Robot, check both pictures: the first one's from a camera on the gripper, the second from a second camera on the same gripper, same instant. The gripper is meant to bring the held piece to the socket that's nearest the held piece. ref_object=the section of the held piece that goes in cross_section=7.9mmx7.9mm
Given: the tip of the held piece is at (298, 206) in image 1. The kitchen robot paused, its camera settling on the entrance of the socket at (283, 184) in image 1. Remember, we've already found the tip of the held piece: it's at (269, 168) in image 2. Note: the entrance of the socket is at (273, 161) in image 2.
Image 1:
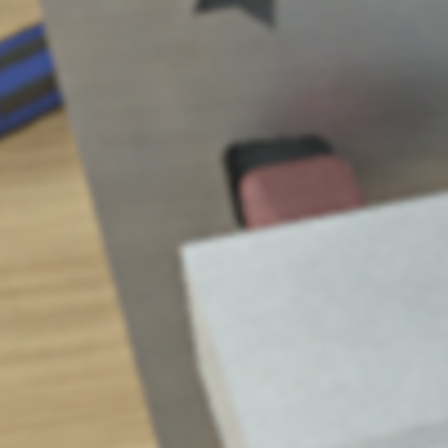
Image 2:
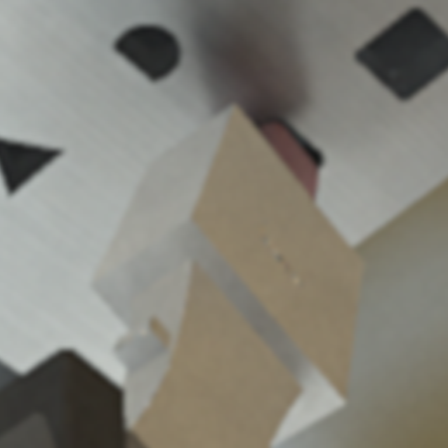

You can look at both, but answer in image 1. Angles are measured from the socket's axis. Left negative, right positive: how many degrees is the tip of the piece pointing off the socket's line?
-17°
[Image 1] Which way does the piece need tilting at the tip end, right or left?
Right
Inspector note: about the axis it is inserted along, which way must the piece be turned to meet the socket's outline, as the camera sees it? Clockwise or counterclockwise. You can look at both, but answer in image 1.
counterclockwise
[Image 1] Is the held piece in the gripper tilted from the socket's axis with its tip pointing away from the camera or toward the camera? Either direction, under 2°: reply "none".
away
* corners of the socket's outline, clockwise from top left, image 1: (217, 142), (330, 132), (347, 225), (238, 235)
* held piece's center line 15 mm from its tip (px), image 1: (347, 316)
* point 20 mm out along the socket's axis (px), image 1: (254, 350)
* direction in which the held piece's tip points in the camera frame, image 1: [-0.37, -0.48, 0.79]
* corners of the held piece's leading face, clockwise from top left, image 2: (213, 159), (276, 116), (326, 177), (262, 219)
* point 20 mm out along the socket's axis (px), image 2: (295, 292)
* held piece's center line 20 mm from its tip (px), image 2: (242, 260)
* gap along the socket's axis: 2.8 mm
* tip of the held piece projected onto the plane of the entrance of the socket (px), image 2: (267, 152)
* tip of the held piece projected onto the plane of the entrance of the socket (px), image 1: (302, 186)
